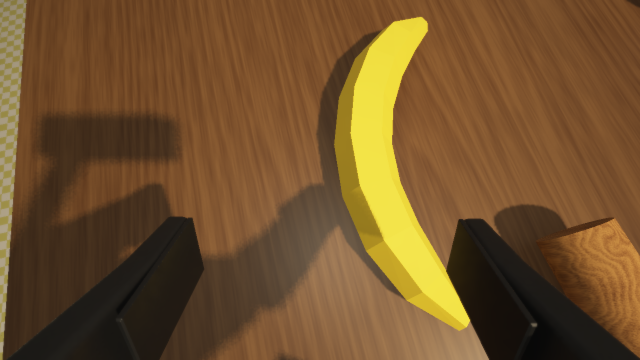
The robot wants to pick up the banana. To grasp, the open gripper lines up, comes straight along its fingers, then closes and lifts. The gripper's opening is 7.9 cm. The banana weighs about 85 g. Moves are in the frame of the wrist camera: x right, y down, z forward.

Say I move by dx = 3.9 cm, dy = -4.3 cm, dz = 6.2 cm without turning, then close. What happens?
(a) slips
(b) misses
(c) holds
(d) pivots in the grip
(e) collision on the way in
c

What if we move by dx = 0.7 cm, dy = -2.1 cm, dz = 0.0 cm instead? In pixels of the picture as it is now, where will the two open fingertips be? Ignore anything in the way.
(222, 176) and (474, 177)

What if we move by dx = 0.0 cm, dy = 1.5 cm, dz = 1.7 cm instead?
(217, 273) and (431, 275)

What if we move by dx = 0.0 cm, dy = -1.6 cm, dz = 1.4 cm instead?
(214, 191) and (435, 192)

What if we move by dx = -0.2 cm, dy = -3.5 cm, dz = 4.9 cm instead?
(236, 149) and (402, 150)
